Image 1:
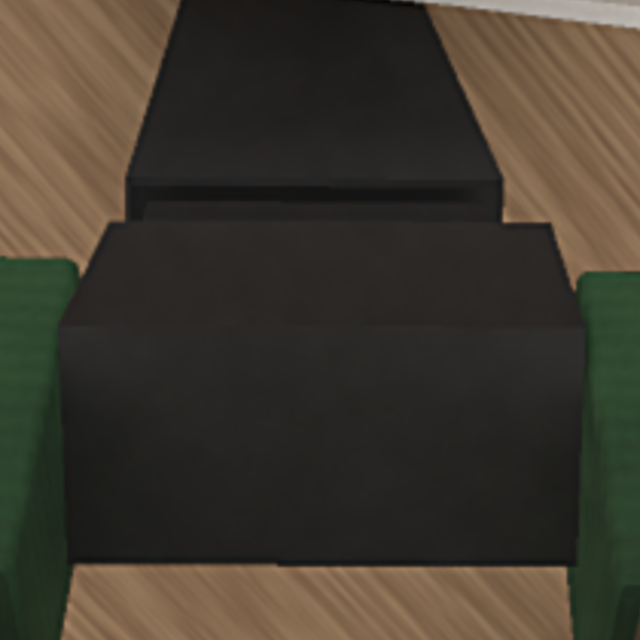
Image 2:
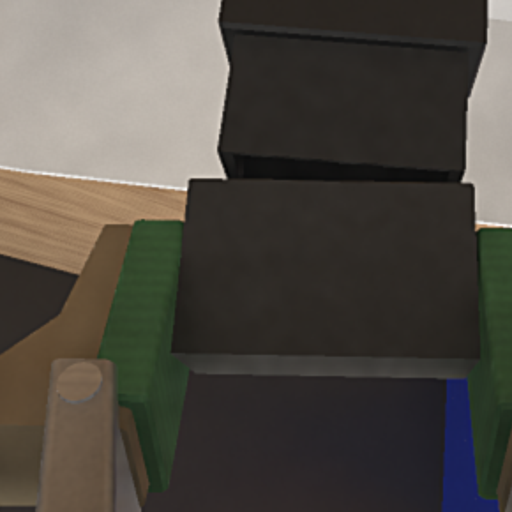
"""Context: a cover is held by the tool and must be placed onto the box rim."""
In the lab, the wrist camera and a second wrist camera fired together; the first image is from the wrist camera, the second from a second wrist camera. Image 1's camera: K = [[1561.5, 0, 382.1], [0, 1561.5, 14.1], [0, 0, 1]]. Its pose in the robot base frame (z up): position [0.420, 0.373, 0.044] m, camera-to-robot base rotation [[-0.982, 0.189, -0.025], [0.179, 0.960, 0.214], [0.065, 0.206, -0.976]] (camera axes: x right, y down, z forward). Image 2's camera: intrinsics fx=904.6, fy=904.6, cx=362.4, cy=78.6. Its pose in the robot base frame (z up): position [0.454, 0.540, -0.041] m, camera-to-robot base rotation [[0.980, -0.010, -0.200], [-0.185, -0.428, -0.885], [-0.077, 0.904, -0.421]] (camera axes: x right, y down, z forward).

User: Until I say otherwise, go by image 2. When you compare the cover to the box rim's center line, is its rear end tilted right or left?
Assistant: Right

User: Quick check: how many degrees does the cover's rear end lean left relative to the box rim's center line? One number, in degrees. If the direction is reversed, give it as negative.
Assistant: -3

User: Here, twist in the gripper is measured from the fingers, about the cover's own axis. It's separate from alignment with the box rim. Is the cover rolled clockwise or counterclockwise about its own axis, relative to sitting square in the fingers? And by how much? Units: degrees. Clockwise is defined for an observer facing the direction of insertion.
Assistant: 1° counterclockwise

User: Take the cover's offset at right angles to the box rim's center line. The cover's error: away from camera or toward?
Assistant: Away from the camera.

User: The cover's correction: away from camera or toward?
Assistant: Toward the camera.

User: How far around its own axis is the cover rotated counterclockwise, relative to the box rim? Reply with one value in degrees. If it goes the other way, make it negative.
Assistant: +1

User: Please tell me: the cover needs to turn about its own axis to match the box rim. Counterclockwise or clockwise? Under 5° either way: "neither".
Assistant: neither
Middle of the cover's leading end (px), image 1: [330, 323]
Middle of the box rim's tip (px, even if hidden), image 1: [319, 342]
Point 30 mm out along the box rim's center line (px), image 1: [330, 528]
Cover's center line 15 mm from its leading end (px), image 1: [325, 405]
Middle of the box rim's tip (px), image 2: [341, 178]
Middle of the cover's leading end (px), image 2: [333, 201]
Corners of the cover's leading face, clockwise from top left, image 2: [188, 177], [474, 182], [460, 222], [210, 218]
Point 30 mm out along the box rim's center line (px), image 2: [319, 414]
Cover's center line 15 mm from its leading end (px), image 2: [329, 313]
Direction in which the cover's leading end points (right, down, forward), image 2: [0.02, -0.90, 0.43]
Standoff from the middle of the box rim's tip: 2.5 mm
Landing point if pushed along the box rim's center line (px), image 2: [335, 184]
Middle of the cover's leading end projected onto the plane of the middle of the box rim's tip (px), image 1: [329, 312]

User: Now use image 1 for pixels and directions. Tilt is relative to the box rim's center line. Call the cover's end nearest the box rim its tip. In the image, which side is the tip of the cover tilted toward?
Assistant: Right
